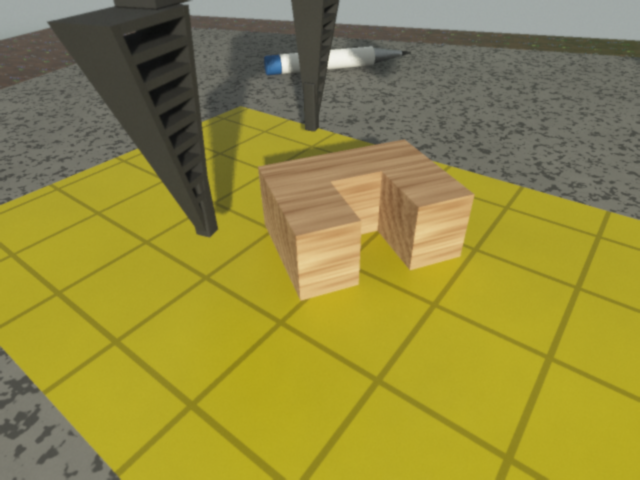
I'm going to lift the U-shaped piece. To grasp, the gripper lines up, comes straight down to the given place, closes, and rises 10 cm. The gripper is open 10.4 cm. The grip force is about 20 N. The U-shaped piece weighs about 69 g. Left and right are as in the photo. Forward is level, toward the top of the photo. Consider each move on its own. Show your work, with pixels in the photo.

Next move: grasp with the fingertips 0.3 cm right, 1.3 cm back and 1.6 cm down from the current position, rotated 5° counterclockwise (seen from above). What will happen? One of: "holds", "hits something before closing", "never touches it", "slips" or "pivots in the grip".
Open fingertips: (228, 278) and (308, 164)
Their height above the table: 0.6 cm
Way in: clear.
The fingers overlap it by 2.7 cm from their tips.
They meet a corner or a slope.
That's too steep for friction to hold.
Answer: slips

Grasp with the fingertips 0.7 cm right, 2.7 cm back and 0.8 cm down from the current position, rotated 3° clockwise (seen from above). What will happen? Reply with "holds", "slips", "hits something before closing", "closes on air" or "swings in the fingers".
Open fingertips: (214, 283) and (327, 164)
Their height above the table: 1.4 cm
Way in: clear.
The fingers overlap it by 1.9 cm from their tips.
They meet a corner or a slope.
That's too steep for friction to hold.
Answer: slips
